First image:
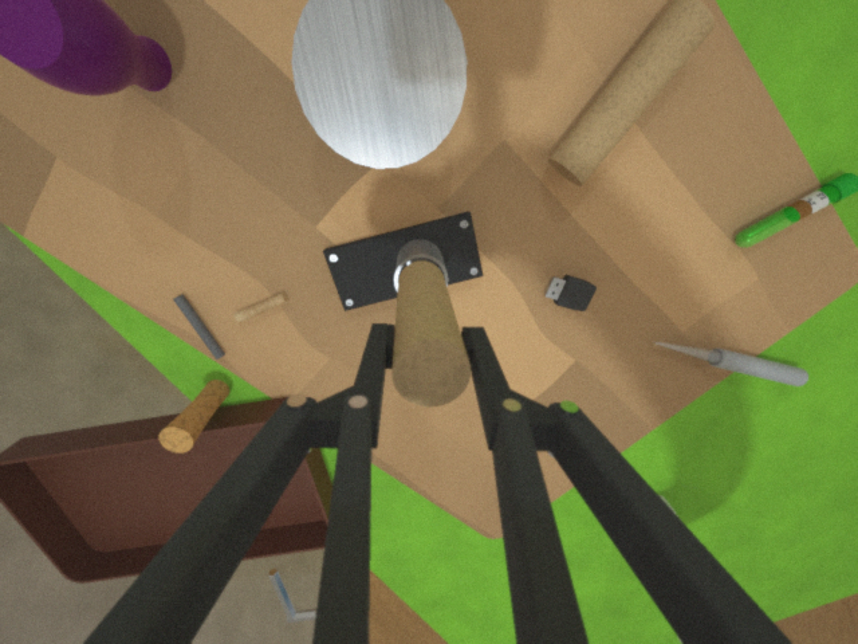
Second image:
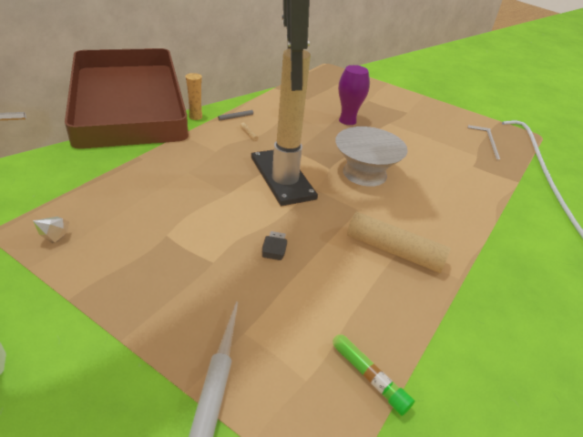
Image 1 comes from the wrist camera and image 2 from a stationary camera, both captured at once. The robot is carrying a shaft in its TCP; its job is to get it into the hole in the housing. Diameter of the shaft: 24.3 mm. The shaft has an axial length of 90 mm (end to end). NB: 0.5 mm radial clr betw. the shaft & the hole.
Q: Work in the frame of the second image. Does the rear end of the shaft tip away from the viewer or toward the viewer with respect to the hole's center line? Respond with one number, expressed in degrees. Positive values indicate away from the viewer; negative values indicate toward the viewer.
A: -0.6

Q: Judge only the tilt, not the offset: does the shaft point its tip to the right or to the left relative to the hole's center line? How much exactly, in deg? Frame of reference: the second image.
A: 0.0°
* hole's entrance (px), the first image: (421, 280)
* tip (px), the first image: (421, 283)
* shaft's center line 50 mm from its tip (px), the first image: (425, 322)
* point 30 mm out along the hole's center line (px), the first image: (422, 300)
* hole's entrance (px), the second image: (288, 145)
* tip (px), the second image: (288, 141)
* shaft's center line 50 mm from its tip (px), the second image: (293, 95)
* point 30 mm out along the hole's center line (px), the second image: (290, 118)
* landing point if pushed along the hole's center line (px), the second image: (288, 145)
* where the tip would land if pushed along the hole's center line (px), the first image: (421, 281)

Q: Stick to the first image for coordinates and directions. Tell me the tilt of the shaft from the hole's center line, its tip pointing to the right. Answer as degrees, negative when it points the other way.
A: -0.6

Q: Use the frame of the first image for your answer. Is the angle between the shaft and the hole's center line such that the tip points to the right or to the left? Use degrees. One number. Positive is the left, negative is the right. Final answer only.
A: 0.6
